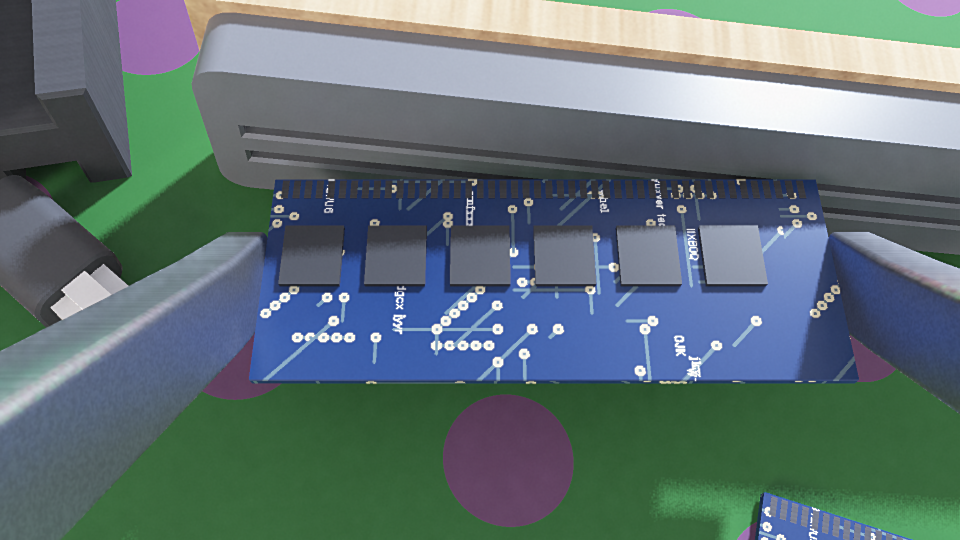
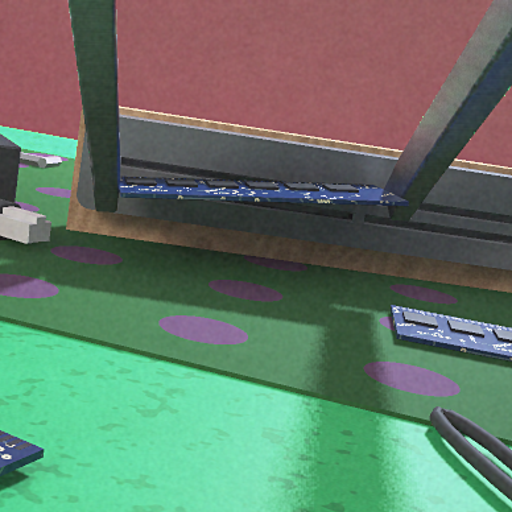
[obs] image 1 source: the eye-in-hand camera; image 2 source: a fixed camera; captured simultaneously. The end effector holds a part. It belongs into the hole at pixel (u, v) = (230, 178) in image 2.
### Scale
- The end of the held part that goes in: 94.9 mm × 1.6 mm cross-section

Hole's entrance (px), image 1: (516, 159)
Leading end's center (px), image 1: (545, 181)
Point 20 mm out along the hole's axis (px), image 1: (513, 259)
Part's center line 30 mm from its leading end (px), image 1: (551, 340)
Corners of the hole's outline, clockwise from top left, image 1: (252, 128), (769, 180), (763, 187), (254, 136)
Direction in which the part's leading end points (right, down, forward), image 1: [0.00, -0.90, 0.44]
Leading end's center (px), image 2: (245, 182)
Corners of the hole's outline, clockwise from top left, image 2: (104, 156), (353, 193), (351, 200), (103, 162)
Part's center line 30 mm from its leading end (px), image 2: (263, 196)
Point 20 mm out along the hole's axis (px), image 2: (237, 186)
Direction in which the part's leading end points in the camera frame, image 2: [-0.11, -0.28, 0.95]
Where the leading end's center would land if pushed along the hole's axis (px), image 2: (244, 181)
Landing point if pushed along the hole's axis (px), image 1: (545, 162)

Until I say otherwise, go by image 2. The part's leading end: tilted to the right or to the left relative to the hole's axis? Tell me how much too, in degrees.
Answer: Left, 2.6 deg

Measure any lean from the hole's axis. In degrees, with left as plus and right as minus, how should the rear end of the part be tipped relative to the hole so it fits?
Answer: +2.6°

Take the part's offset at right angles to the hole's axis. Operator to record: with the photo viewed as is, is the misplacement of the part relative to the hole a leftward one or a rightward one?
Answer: Rightward

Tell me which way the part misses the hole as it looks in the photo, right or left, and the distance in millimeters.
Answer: Right, 5.1 millimeters

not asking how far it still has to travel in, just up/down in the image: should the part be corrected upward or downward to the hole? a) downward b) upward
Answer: b

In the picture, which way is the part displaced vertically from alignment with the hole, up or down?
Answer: Down

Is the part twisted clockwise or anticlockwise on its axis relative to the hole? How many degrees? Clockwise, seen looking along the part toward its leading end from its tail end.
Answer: Anticlockwise, 6.2 deg

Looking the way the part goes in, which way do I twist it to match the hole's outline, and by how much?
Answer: Clockwise, 6.2°

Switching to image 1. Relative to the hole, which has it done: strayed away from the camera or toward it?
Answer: away

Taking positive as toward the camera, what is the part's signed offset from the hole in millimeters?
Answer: -1.0 mm
